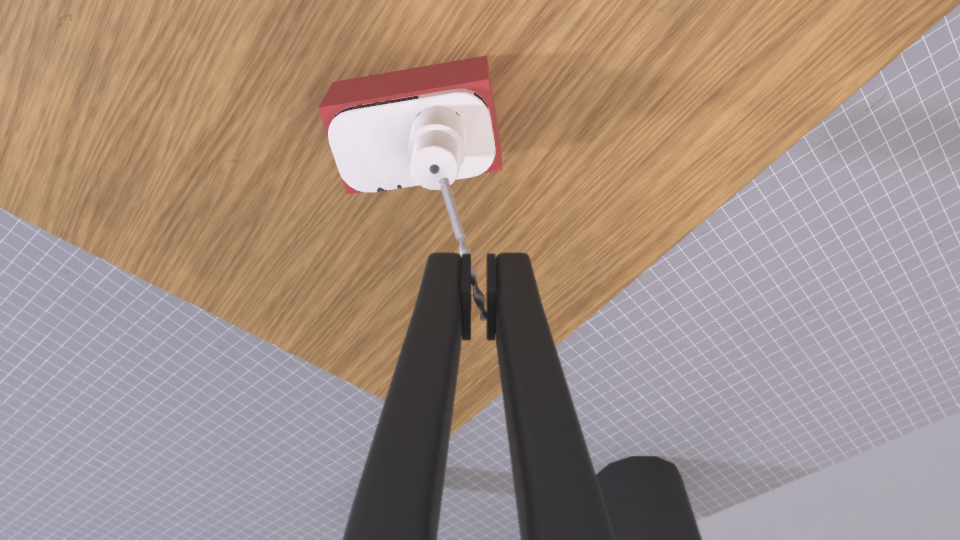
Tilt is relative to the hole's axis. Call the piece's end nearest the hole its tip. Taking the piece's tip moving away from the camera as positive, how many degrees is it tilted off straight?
-23.9°
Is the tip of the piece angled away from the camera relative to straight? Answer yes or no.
no
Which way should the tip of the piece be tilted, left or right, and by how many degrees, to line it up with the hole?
Right, 18.1 degrees
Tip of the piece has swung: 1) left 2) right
1
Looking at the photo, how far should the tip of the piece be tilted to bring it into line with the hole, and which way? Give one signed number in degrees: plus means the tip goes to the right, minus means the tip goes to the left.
18.1°
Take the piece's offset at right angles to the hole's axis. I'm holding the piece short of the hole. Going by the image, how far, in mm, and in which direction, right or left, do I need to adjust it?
3.2 mm, left
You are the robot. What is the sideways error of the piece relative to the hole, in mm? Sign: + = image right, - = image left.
+3.2 mm
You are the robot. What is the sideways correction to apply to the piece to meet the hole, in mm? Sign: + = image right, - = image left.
-3.2 mm
